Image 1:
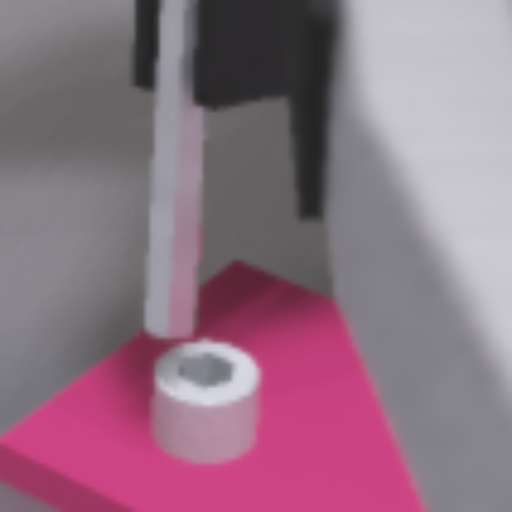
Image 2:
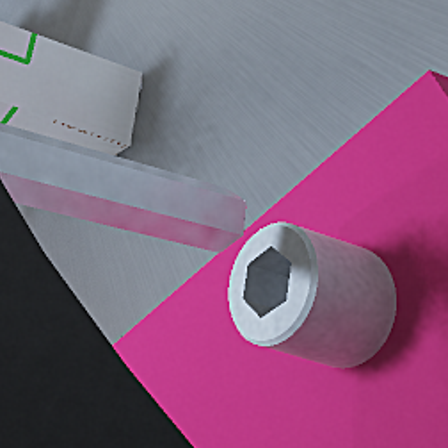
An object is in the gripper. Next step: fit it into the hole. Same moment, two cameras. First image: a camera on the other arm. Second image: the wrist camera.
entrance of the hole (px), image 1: (206, 370)
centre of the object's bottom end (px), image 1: (170, 329)
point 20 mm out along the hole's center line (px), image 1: (211, 224)
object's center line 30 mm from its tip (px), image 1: (183, 85)
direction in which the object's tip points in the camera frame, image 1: [-0.04, 0.95, 0.30]
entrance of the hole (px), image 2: (266, 281)
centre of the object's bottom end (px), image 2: (226, 220)
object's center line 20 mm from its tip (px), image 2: (41, 171)
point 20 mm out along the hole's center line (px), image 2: (79, 222)
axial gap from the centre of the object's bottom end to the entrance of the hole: 6.1 mm
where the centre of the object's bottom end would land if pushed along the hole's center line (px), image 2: (280, 238)
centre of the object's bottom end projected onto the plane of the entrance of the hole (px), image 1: (169, 372)
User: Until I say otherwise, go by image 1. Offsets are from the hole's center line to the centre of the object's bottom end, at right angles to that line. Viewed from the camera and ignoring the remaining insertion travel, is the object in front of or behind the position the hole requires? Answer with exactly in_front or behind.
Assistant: in_front
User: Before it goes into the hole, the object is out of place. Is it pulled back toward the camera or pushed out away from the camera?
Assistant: Pulled back
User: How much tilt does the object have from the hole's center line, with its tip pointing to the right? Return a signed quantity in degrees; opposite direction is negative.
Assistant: -1
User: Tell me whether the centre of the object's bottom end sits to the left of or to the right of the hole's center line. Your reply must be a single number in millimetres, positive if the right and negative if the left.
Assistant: -4.4
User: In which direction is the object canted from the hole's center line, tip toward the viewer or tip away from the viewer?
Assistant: toward
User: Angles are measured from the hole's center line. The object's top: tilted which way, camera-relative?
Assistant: Away from the camera.
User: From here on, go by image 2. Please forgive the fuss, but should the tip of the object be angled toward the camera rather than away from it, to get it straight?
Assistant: Yes
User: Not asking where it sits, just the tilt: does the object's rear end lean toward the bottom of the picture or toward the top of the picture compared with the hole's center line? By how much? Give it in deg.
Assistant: down, 3°
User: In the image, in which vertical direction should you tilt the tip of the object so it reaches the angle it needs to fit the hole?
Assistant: Down
